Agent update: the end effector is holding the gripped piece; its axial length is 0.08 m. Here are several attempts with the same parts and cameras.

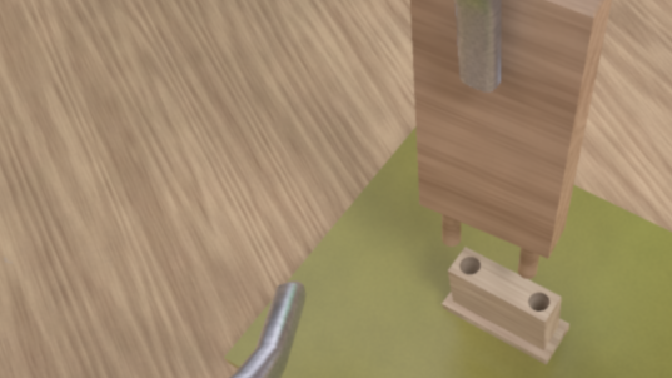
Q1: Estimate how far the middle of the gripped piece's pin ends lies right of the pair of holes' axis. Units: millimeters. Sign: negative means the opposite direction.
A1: -3

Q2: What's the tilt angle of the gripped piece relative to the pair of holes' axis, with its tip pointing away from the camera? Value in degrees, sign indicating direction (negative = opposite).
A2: -2

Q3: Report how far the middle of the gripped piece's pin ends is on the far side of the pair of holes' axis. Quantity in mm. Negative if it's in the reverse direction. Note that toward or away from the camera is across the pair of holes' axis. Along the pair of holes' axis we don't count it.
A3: 2

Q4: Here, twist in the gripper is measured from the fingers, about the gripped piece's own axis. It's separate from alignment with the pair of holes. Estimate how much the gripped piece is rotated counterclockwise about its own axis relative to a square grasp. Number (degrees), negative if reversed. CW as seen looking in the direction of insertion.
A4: 1
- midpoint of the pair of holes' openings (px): (504, 283)
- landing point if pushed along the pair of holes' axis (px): (490, 276)

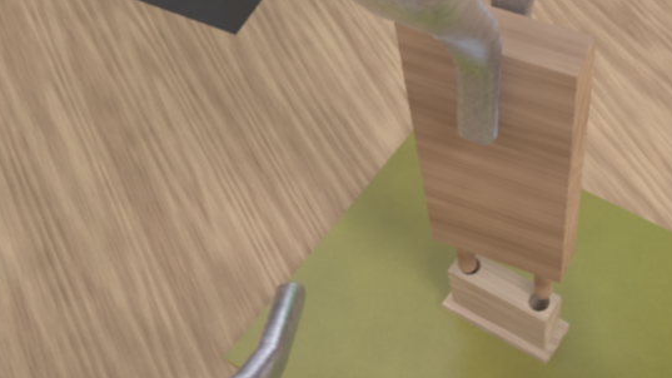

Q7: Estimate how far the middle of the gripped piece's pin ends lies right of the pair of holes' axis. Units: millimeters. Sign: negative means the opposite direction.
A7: 0

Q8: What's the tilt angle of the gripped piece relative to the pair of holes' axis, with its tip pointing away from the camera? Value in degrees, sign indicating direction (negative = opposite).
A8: 0

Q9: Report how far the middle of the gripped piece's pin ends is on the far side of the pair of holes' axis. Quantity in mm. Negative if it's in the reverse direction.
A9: 0

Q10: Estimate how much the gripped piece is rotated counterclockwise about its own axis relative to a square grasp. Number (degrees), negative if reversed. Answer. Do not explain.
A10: 0
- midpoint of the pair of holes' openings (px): (504, 283)
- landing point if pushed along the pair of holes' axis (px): (504, 282)

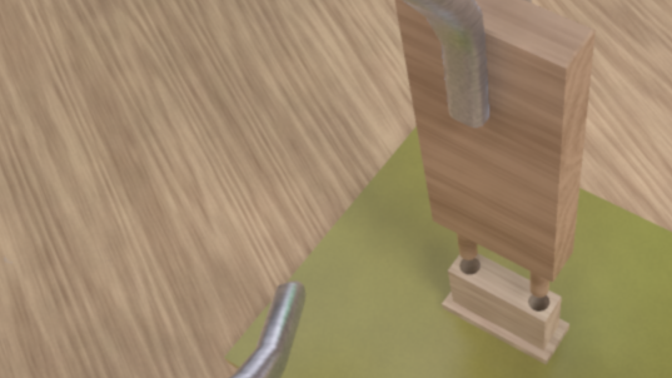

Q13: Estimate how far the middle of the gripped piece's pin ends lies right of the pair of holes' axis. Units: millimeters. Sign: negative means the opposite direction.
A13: 0

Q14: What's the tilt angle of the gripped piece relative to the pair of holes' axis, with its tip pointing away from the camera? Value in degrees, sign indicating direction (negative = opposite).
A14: 0

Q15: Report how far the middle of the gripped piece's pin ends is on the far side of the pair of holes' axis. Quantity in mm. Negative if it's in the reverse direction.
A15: 0

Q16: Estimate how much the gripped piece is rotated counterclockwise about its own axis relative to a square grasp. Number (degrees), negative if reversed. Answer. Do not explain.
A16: 0
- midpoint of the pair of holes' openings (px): (504, 283)
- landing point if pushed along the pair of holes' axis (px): (504, 283)

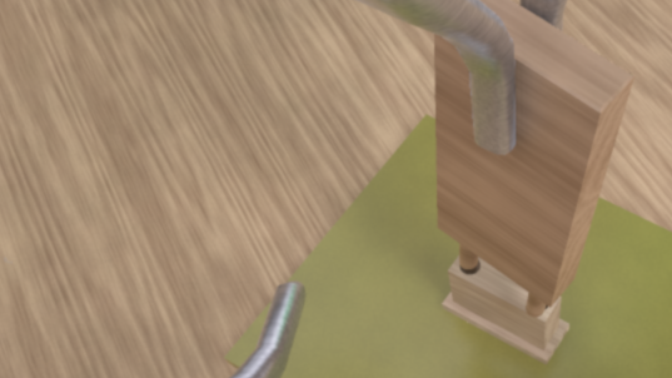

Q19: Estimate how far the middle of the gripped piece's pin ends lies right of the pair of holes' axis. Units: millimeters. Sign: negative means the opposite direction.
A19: -1

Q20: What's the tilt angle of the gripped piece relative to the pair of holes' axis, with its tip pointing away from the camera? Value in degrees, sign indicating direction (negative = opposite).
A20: 2

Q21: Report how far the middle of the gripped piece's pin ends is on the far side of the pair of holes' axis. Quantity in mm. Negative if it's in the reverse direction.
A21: -4

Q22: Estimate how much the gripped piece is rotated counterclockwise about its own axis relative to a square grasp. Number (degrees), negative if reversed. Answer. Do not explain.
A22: -6
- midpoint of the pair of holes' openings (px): (504, 283)
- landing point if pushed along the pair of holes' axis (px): (501, 298)

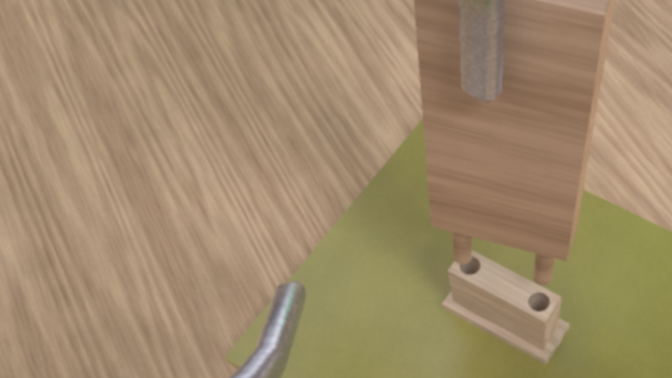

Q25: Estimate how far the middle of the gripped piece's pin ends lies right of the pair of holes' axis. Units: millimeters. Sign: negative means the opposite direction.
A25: 0

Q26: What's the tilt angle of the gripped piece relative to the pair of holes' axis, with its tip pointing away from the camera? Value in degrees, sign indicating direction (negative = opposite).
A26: -4

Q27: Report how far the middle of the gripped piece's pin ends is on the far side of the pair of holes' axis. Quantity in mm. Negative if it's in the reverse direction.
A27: 0

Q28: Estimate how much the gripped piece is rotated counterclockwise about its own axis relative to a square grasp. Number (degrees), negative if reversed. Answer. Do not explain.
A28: 15
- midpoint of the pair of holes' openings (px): (504, 283)
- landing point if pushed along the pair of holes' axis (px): (502, 283)

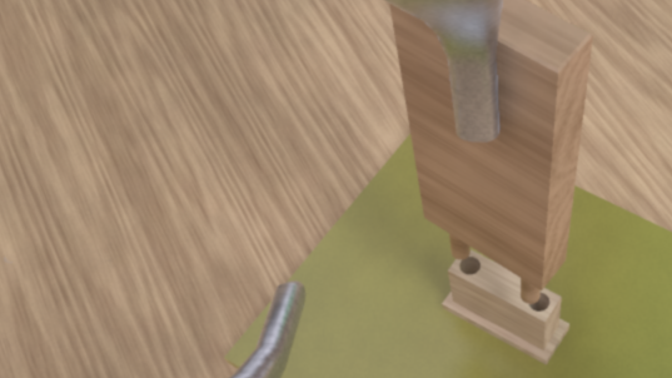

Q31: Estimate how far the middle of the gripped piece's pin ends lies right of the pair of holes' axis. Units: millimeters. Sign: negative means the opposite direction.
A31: -2

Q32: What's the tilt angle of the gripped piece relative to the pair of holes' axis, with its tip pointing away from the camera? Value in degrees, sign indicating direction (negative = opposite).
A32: 1

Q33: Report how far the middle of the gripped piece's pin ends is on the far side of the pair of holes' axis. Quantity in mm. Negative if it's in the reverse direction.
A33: -3

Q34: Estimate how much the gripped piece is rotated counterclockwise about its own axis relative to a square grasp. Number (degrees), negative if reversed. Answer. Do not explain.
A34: -31
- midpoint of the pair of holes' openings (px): (504, 283)
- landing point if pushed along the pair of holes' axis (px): (496, 296)

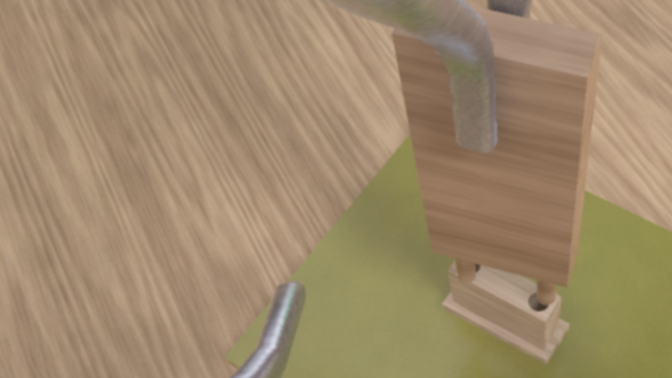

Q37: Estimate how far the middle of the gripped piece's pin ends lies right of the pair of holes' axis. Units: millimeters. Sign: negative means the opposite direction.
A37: 0

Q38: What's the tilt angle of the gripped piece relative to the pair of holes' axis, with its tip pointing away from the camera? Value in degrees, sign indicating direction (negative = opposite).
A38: 0

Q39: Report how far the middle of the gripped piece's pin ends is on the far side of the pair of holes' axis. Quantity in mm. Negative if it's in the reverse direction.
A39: -3

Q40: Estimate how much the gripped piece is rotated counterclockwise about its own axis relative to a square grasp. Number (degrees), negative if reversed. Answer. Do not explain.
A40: 6
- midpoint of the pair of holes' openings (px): (504, 283)
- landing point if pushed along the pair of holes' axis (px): (506, 296)

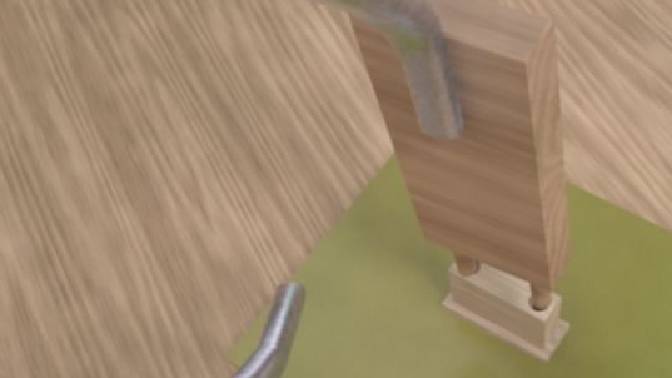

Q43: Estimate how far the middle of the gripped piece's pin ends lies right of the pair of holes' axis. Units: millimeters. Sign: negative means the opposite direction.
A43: 0

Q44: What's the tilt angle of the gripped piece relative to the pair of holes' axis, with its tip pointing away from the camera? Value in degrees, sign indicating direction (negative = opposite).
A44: -2

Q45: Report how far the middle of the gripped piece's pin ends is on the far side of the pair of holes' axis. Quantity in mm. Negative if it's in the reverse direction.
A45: -6

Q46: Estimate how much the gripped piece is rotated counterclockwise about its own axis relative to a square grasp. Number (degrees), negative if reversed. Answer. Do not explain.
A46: -9
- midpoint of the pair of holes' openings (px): (504, 283)
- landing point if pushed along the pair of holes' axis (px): (505, 305)
